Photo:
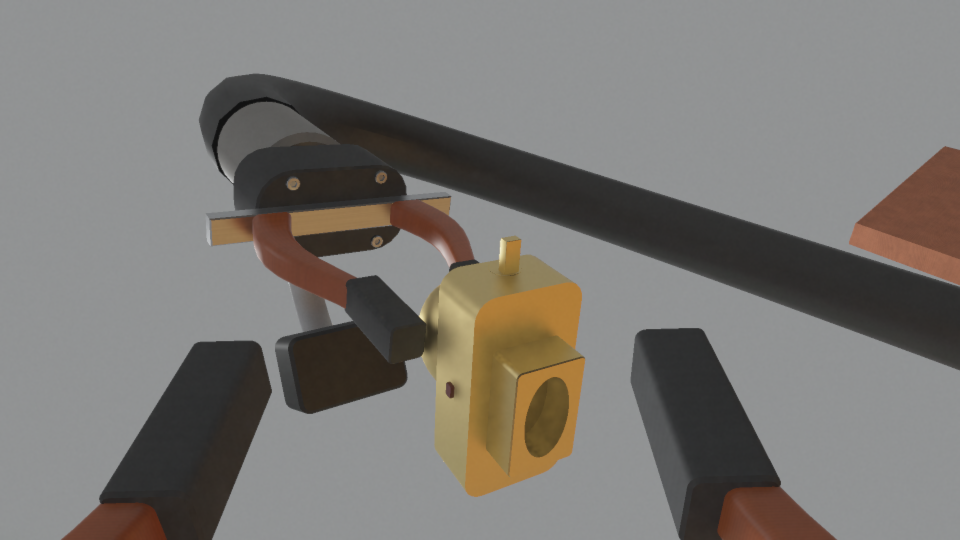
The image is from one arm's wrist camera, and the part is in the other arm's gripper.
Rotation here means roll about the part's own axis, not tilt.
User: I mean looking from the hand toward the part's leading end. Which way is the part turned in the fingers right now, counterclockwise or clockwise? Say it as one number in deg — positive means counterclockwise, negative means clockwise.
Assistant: -3
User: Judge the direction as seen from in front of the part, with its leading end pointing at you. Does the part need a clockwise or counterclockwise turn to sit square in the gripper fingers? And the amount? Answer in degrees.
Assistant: clockwise, 3°
